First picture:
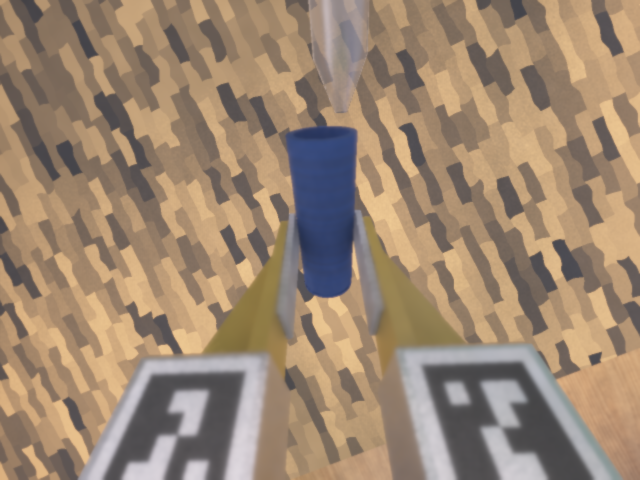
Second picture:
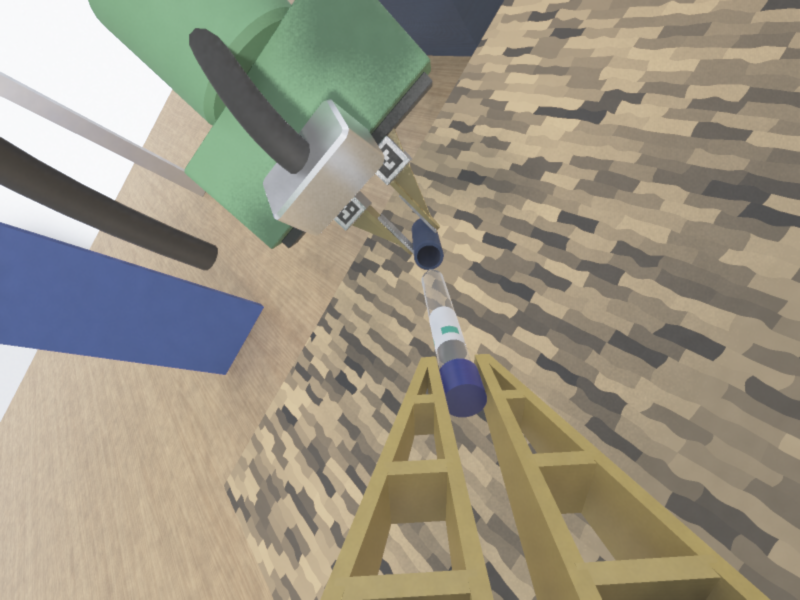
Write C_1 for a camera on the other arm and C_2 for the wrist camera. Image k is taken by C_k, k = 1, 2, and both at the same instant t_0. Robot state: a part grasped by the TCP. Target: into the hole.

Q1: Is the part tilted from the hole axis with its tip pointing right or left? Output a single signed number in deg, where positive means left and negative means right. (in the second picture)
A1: +2

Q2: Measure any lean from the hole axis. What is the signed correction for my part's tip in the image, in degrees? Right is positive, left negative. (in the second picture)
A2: 2°

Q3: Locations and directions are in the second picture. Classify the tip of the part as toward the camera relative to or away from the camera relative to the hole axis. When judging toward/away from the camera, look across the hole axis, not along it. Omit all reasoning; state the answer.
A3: Away

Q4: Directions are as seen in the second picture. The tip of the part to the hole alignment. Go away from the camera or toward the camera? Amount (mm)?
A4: Toward, 7.3 mm
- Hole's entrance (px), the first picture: (321, 132)
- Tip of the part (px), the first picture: (341, 112)
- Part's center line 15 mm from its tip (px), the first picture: (339, 21)
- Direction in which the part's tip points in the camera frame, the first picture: [0.08, 0.82, 0.56]
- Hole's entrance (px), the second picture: (428, 256)
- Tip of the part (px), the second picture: (430, 271)
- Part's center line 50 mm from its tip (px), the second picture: (444, 323)
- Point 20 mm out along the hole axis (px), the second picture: (431, 272)
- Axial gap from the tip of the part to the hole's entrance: 2.9 mm
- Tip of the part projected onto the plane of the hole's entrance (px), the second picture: (429, 269)
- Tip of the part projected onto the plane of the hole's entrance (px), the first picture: (341, 126)
